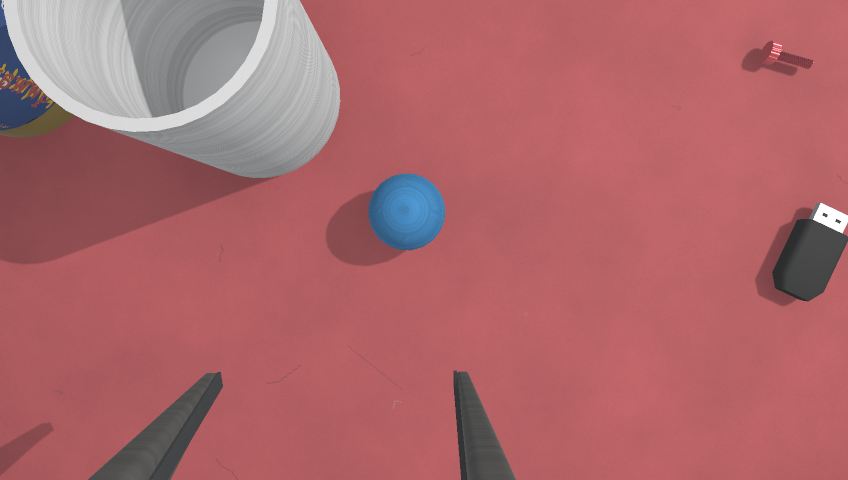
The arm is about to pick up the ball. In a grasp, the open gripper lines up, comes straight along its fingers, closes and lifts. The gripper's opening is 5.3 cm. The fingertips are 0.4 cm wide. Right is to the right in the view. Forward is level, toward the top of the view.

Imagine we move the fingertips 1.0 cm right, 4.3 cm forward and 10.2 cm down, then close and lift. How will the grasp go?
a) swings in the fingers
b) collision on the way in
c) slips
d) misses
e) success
e

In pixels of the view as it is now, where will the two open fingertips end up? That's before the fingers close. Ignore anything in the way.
(339, 213) and (466, 212)
